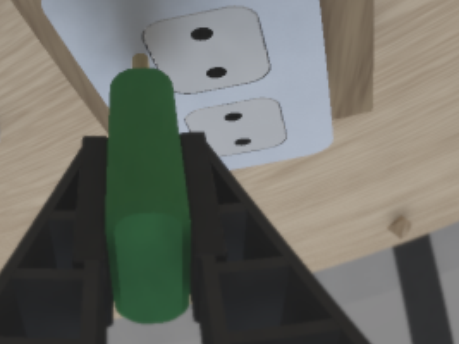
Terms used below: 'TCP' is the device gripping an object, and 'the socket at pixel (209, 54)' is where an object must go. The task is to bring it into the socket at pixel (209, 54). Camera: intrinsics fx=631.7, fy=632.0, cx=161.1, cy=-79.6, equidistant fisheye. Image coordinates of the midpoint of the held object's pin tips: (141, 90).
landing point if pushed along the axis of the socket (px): (141, 71)
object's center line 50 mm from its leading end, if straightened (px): (148, 274)

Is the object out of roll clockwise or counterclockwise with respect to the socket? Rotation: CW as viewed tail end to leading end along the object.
clockwise

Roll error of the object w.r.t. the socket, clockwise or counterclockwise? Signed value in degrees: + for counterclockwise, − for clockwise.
-15

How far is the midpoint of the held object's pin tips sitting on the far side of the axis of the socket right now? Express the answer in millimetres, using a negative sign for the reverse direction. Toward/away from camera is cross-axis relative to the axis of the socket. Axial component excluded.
6

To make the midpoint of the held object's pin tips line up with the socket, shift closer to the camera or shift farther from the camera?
closer

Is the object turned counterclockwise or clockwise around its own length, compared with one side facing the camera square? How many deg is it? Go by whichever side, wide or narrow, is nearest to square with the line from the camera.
0°

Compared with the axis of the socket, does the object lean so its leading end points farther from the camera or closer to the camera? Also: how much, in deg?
farther, 26°
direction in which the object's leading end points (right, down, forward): [-0.05, -0.31, 0.95]

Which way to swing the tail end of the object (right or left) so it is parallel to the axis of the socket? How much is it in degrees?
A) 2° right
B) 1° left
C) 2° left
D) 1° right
C

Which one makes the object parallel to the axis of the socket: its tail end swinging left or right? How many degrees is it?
left, 2°
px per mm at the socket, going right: 3.8
